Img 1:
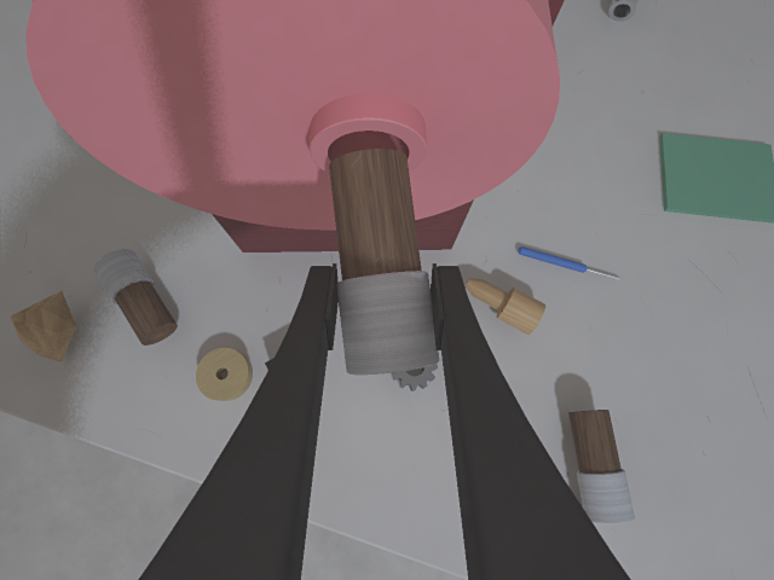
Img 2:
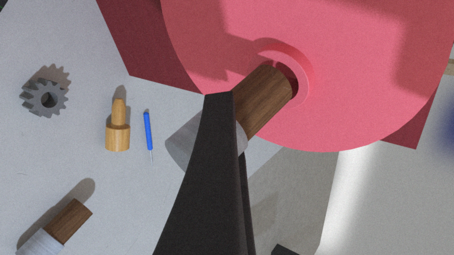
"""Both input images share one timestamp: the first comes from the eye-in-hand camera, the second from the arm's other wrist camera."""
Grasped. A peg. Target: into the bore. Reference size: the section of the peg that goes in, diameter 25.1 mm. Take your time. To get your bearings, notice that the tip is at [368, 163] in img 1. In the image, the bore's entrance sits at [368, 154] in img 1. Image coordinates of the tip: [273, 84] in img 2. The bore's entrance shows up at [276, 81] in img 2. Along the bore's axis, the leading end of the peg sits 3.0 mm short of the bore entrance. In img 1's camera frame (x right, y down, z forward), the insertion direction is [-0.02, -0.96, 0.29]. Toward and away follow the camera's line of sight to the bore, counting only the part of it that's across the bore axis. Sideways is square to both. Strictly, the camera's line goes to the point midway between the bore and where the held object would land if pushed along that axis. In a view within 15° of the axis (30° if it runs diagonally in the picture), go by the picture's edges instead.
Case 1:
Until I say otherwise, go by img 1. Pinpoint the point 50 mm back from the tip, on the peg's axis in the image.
[387, 319]
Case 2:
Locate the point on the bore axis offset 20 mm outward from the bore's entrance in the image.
[369, 211]
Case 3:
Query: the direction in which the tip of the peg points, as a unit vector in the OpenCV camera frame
[-0.12, -0.99, 0.08]
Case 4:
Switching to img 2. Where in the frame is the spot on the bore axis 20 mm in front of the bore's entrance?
[258, 102]
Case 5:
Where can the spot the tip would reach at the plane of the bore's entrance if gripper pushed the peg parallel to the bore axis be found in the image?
[275, 81]
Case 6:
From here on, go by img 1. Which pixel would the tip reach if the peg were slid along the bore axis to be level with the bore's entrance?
[368, 155]
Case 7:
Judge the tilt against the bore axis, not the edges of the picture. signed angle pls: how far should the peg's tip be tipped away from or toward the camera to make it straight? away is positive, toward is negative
+12°
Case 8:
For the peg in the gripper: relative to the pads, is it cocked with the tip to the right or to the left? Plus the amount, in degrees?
left, 7°
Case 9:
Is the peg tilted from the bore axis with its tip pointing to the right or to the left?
left
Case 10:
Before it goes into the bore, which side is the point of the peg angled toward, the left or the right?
It's angled toward the left.
